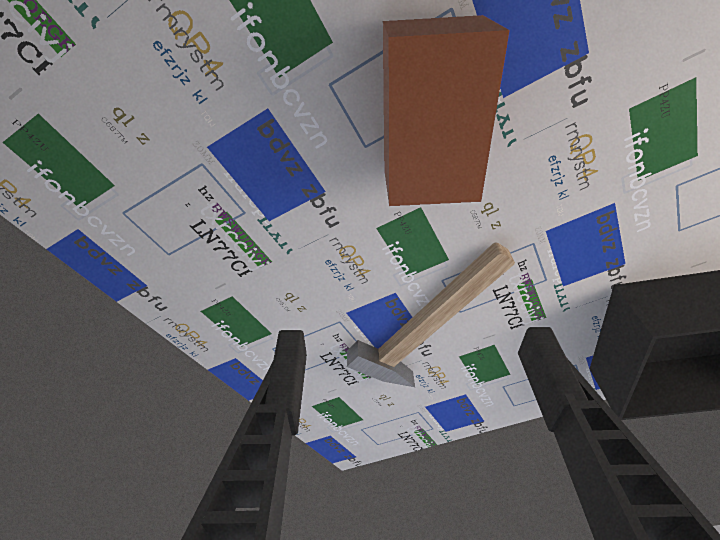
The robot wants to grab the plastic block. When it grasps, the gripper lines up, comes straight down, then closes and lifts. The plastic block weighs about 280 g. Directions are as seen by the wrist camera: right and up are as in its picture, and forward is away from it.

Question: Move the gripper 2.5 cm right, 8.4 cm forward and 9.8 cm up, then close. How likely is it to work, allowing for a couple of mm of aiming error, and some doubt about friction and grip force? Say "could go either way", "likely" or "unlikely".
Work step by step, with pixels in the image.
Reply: Open fingertips: [368, 148] and [506, 147]
Their height above the table: 5.8 cm
Way in: clear.
Between the pads: nothing. They close 0.5 cm short of it.
Answer: unlikely

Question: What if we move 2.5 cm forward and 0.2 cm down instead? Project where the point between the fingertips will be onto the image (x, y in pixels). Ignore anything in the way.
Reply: [406, 336]

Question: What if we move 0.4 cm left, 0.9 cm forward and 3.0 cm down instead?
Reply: [400, 413]

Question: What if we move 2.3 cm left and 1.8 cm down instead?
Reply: [353, 389]

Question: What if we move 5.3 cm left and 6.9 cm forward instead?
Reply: [299, 319]

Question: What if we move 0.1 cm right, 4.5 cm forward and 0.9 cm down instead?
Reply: [403, 343]

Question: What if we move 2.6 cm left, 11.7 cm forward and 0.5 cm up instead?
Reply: [350, 303]

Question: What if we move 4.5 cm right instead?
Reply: [532, 341]

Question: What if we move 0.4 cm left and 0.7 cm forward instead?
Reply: [401, 338]
